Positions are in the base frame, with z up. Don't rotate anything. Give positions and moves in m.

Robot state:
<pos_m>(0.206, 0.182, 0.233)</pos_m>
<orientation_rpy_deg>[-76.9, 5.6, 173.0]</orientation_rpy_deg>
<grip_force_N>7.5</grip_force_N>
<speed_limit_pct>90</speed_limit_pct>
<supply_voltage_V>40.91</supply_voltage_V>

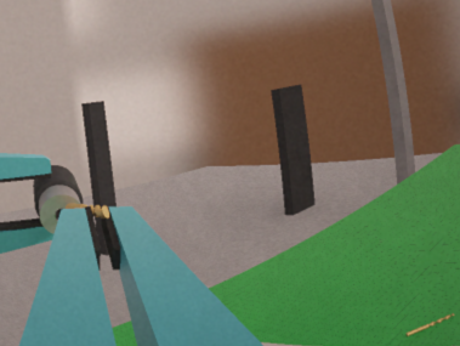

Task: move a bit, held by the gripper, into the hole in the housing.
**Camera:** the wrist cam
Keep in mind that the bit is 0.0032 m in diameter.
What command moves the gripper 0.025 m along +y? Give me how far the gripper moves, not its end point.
(0.000, 0.025, 0.000)

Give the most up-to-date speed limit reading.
90%
